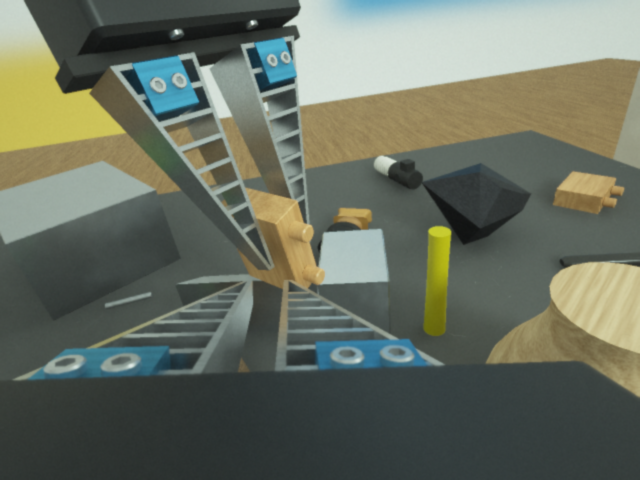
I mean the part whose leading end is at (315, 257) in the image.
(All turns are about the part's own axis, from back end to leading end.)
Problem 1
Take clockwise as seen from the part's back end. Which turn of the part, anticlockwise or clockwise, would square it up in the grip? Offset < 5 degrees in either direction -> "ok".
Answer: Anticlockwise
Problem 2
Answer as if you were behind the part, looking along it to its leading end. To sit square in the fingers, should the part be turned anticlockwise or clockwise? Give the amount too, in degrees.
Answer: Anticlockwise, 12 degrees
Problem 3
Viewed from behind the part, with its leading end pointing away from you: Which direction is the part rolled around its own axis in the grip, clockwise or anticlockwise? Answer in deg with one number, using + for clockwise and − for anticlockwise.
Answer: 12
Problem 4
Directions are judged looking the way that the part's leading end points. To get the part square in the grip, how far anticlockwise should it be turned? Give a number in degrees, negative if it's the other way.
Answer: 12
